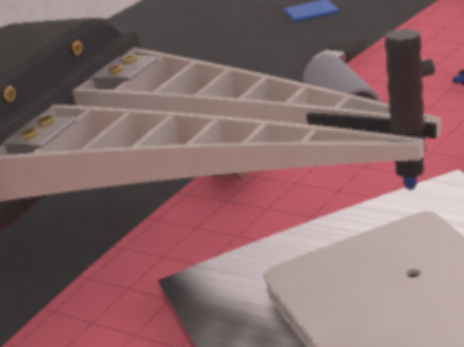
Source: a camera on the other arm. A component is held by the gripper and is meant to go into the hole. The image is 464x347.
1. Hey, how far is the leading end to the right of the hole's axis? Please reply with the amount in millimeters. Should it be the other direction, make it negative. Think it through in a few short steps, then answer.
Leading end at [410, 188], hole at [413, 273]
Gap along the axis ≈ 29.0 mm
Pushed straight in, it lands at [417, 274]
Its miss has a component of 4.6 px to the right
Scale that way ≈ 3.44 px/mm
Offset = 4.6 / 3.44 = 1.3 mm
Answer: 1.3
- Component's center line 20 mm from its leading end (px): [407, 121]
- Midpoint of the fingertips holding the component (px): [430, 138]
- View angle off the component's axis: 62°
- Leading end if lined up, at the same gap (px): [405, 187]
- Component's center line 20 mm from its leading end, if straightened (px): [405, 122]
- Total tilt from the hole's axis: 2°
